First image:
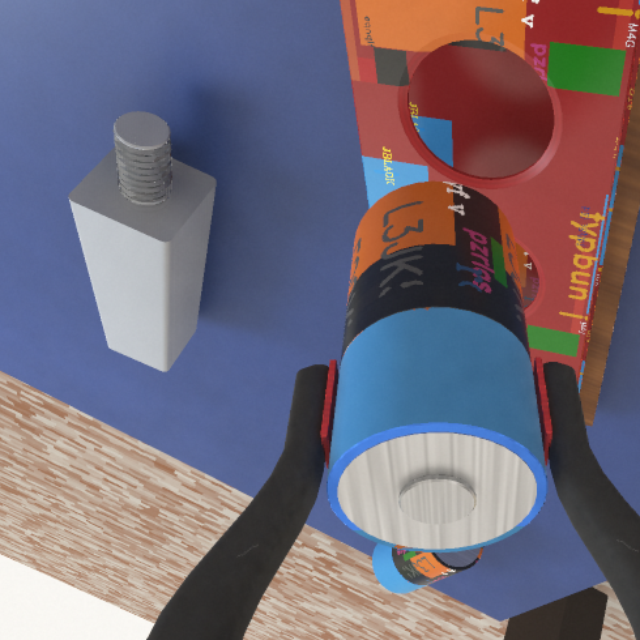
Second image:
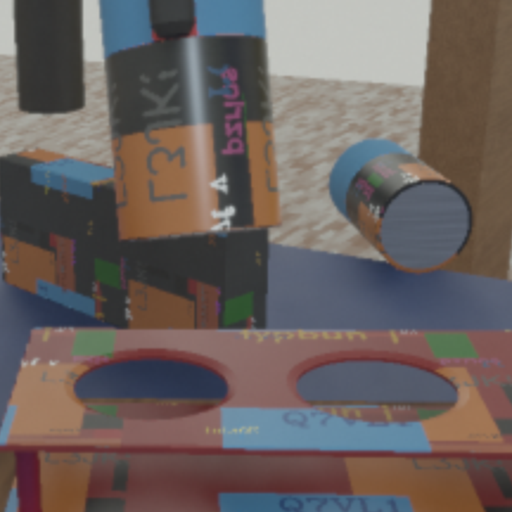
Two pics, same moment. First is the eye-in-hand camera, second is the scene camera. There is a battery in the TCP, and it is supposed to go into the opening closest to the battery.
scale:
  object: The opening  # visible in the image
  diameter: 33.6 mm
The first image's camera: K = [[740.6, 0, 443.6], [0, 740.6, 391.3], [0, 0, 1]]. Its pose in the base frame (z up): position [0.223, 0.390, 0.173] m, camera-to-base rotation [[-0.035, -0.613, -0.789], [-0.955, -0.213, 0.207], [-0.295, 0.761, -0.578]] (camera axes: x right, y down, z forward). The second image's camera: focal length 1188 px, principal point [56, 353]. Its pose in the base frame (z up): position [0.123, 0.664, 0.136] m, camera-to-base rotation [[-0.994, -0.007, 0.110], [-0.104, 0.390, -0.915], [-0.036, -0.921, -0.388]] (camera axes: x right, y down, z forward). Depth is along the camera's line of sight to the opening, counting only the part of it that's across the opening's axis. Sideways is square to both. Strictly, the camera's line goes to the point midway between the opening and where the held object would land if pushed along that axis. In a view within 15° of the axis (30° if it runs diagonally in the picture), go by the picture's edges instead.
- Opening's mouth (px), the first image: [478, 117]
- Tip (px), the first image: [434, 251]
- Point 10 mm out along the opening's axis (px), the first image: [465, 143]
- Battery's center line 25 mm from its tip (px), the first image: [435, 333]
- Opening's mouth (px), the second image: [150, 382]
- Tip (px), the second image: [200, 234]
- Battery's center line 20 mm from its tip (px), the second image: [191, 136]
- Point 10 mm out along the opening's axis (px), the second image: [150, 339]
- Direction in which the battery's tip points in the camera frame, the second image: [0.09, 0.99, 0.07]
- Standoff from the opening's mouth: 33.3 mm
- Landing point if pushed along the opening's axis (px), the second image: [198, 382]
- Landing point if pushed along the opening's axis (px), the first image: [478, 157]

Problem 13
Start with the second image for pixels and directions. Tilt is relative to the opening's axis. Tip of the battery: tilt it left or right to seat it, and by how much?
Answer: Left by 5°

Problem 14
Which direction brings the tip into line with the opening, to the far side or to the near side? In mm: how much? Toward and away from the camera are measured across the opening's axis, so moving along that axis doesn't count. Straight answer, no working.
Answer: 0.1 mm to the far side

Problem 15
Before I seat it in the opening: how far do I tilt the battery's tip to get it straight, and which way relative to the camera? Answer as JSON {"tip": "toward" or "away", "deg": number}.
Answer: {"tip": "away", "deg": 18}

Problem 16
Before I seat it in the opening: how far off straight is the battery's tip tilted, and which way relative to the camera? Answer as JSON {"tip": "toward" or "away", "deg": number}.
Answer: {"tip": "toward", "deg": 18}

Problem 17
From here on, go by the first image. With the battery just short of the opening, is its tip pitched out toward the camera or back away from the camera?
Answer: Back away from the camera

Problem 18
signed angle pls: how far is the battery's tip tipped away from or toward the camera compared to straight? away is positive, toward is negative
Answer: +12°
